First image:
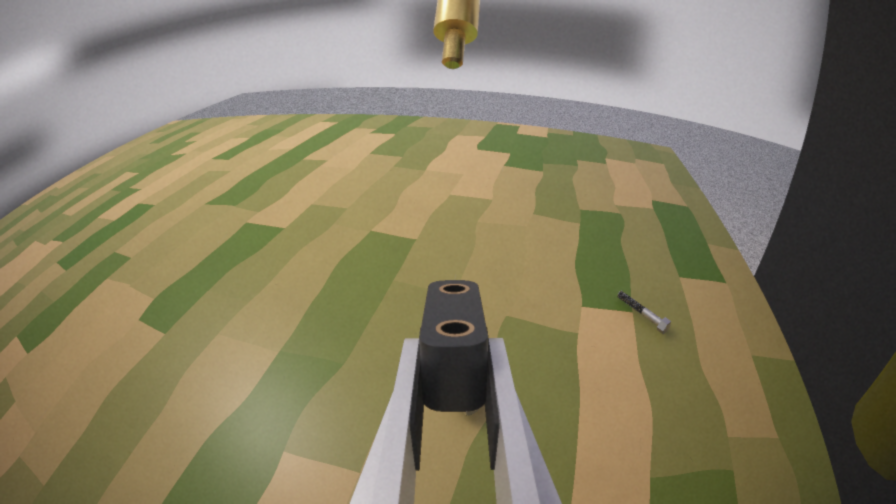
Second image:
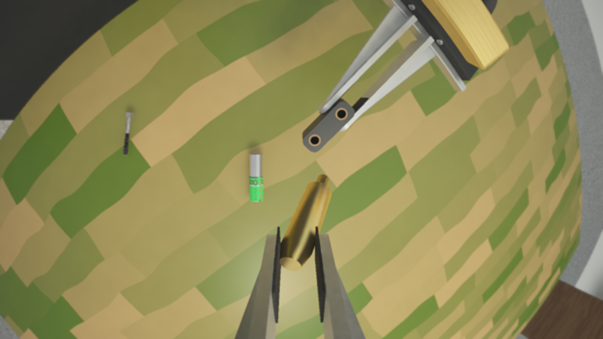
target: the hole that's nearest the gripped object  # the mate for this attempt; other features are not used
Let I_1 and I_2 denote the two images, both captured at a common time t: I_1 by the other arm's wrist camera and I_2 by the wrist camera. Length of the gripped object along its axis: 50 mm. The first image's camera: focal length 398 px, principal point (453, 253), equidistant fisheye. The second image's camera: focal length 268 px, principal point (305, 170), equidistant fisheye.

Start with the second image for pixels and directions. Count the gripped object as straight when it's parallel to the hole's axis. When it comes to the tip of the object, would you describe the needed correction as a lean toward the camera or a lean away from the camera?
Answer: Away
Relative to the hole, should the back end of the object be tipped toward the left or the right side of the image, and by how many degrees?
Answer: Toward the right side, 20 degrees
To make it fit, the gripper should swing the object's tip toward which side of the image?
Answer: Left
